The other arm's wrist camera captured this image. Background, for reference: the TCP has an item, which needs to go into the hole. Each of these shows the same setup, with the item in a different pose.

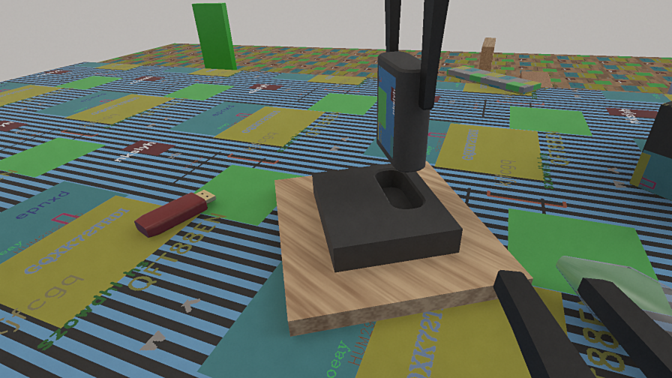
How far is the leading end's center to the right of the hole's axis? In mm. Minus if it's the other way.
0

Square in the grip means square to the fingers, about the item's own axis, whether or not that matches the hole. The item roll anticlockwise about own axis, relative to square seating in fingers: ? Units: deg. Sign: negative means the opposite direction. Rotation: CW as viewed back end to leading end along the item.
0

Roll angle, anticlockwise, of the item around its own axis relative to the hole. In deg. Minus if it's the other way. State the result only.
0

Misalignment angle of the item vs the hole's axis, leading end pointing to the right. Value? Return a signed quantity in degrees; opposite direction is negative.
0

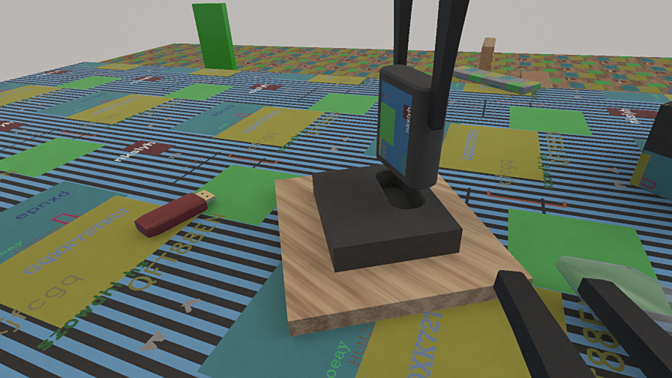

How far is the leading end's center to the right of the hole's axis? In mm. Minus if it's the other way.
3

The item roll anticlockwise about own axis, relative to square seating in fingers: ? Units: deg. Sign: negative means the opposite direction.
12

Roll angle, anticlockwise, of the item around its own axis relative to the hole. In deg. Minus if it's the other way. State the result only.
12

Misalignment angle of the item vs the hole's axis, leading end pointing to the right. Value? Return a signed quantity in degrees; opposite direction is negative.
-2

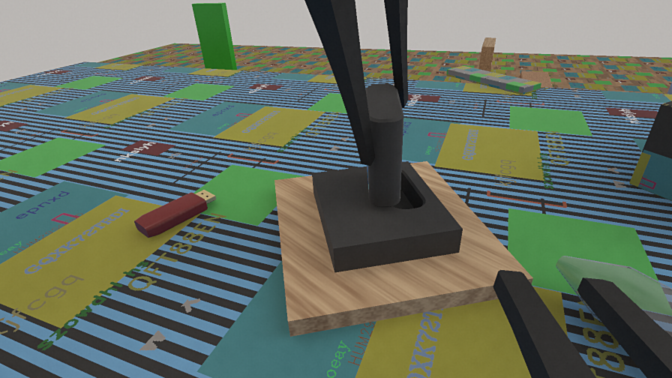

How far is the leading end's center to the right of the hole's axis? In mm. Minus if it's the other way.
-9

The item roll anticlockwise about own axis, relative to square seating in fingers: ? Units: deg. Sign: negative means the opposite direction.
26

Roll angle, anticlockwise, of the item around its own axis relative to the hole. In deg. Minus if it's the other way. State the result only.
-13

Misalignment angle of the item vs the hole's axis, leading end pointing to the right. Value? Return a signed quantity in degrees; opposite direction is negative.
1

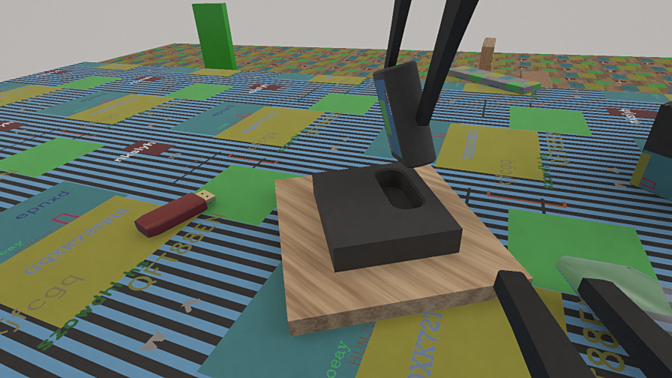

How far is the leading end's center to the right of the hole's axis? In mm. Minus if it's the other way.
8

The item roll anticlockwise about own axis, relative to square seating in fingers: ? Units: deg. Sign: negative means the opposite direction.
0

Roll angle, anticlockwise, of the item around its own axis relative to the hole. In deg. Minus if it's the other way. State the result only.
-4

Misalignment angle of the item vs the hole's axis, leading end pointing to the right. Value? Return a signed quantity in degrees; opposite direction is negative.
16

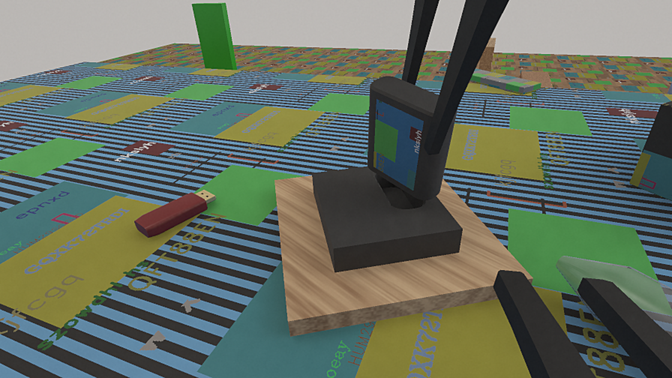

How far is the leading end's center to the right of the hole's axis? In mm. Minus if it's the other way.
2

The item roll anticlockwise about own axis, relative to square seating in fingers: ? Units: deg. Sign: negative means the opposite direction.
33

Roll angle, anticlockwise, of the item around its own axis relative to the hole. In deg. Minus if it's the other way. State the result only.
32

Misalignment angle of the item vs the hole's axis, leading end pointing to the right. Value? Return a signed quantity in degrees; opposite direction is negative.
-3

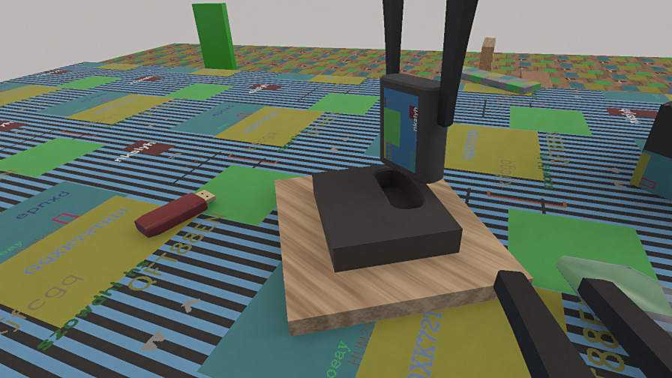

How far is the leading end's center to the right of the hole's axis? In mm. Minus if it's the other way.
7

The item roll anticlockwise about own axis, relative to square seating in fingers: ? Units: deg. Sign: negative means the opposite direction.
8

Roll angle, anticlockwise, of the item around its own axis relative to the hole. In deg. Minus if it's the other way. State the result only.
20

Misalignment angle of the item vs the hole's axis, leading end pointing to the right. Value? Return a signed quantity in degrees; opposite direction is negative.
1

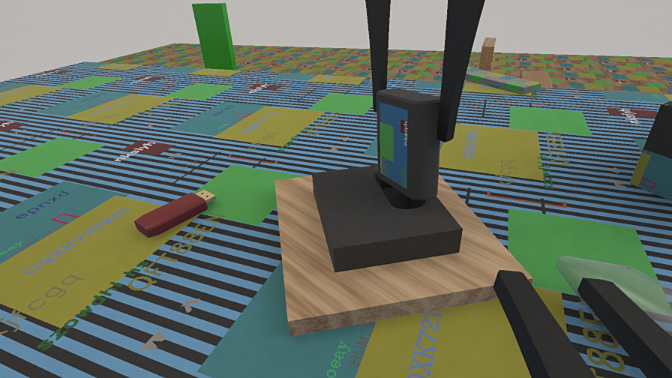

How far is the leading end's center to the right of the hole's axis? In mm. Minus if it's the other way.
5

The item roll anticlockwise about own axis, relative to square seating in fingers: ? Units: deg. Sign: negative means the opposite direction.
-8

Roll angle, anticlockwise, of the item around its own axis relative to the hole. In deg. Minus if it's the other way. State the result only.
13

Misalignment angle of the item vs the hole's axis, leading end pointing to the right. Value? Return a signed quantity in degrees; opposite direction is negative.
2
